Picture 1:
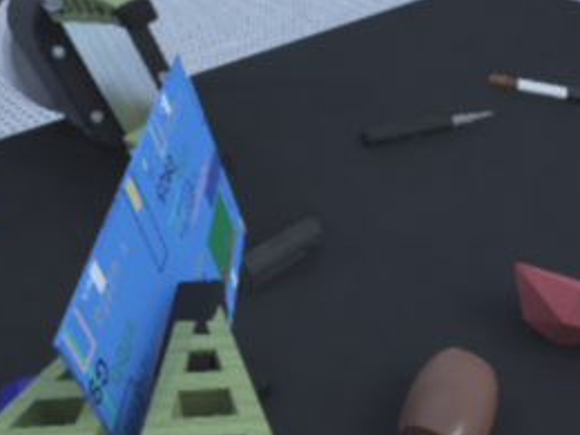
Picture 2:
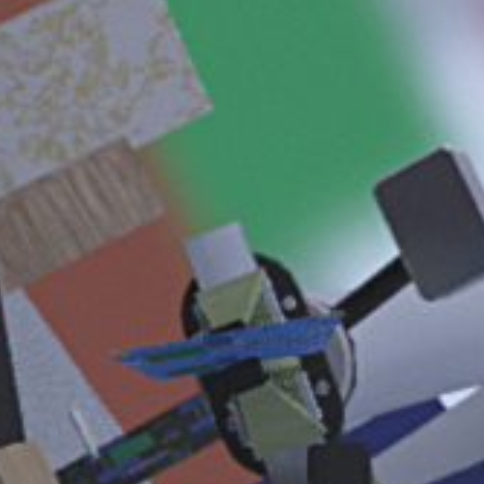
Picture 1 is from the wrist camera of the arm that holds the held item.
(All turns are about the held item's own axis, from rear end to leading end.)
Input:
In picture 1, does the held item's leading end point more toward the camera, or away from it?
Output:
away
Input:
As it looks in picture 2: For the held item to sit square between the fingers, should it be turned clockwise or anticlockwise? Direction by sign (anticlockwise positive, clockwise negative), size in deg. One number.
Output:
+10.7
